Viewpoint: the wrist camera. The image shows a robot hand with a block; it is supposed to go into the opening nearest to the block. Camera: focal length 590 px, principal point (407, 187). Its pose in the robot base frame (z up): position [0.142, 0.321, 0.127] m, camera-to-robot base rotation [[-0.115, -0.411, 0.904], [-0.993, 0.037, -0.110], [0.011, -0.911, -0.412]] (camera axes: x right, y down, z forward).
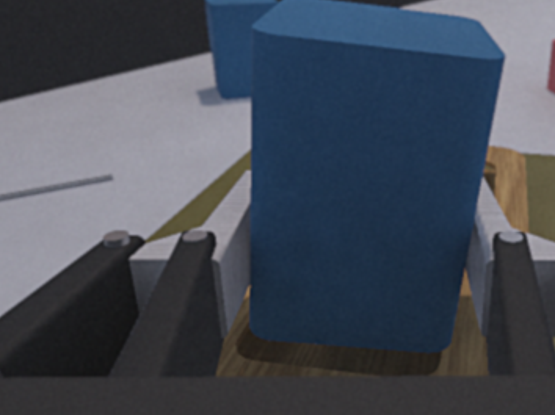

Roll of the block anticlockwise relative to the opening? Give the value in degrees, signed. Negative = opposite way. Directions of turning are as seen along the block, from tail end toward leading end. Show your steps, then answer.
Across its leading end, its midline runs from (264, 278) to (445, 294)
Matched to the opening, that would run from (269, 269) to (445, 303)
So it's rolled about 11° anticlockwise
Answer: 11
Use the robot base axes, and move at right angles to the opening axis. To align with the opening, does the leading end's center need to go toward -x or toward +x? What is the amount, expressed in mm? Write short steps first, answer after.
Move to the right ≈ -0.5 mm, along [-0.02, -1.00, 0.00]
Move further from the camera ≈ -2.6 mm, along [1.00, -0.02, 0.00]
x: -0.5 × -0.02 + -2.6 × 1.0 = -2.6 mm
Answer: 2.6 mm -x
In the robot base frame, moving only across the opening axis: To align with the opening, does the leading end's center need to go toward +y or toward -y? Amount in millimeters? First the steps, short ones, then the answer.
Move to the right ≈ -0.5 mm, along [-0.02, -1.00, 0.00]
Move further from the camera ≈ -2.6 mm, along [1.00, -0.02, 0.00]
y: -0.5 × -1.0 + -2.6 × -0.02 = 0.6 mm
Answer: 0.6 mm +y
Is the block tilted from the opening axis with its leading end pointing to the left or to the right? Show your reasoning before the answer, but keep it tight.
Leading end at (356, 286)
50 mm back along its center line: (373, 111)
If it were straight, that would be at (350, 108)
The difference has a component of 22.5 px to the right
At about 4.24 px/mm, that's 22.5 / 4.24 = 5.3 mm
Its tail end leans asin(5.3 / 50) = 6° that way, so its leading end points to the left
Answer: Left
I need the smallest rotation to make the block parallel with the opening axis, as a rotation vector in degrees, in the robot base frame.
[-6, 1, 0]
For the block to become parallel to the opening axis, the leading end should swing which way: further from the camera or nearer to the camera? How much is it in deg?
1 deg nearer
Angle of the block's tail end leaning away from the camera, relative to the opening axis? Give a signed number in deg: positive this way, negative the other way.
-1
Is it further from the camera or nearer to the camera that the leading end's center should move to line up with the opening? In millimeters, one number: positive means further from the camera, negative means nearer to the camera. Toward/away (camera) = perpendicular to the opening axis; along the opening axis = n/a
-2.6
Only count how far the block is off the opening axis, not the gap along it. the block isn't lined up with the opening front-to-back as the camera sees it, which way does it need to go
forward, toward the camera
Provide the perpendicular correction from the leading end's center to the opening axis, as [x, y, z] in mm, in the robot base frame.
[-2.6, 0.6, 0.0]
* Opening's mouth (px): (354, 305)
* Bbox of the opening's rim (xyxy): [225, 250, 456, 383]
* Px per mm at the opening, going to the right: 3.7
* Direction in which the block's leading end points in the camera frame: [-0.12, 0.90, 0.42]
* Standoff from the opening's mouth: 4.5 mm
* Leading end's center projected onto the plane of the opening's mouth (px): (356, 300)
